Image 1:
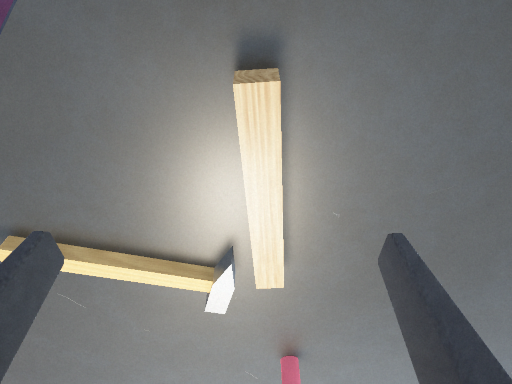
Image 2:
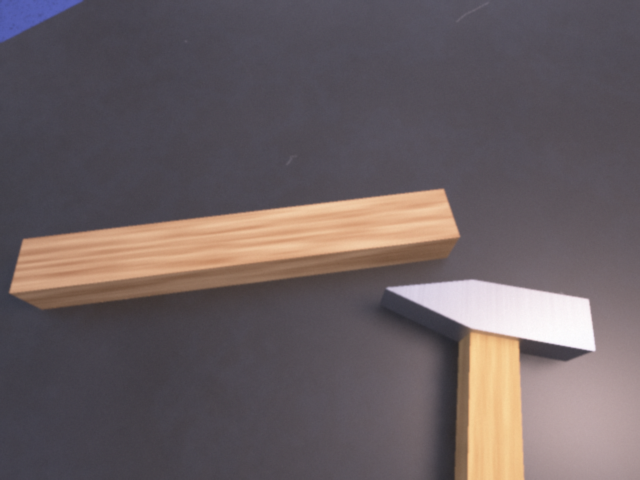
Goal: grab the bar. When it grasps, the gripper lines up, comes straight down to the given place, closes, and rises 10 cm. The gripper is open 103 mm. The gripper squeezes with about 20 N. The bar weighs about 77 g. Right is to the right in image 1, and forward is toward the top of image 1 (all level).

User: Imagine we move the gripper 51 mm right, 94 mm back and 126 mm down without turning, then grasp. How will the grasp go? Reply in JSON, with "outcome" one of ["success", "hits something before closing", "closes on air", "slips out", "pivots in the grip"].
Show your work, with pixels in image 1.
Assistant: Open fingertips: (241, 203) and (368, 204)
Their height above the table: 13 mm
Way in: clear.
The fingers overlap it by 10 mm from their tips.
Width at the pads: 27 mm
Once gripped, the pads press on it head-on.
Weight: about 77 g
Center of mass: (264, 202), 1 mm horizontally from the middle of where it's gripped
The pads can hold that.
Answer: {"outcome": "success"}

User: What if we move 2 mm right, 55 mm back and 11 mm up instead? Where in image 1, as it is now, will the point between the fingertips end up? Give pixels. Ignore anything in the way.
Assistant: (232, 360)

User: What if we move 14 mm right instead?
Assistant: (265, 246)

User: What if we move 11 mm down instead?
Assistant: (223, 222)

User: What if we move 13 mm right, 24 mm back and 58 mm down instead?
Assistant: (258, 190)

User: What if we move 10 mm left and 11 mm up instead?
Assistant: (184, 275)

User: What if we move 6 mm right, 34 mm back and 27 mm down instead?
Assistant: (245, 250)
